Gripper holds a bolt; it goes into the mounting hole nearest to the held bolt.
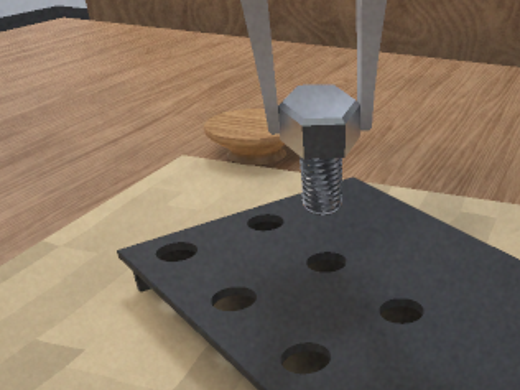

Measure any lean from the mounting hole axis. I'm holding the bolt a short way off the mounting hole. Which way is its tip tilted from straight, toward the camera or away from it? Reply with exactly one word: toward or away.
away
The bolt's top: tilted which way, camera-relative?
Toward the camera.
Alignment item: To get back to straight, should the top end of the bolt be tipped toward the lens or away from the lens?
The top end should be tipped 13° away from the lens.
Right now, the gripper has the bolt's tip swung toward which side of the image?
Left
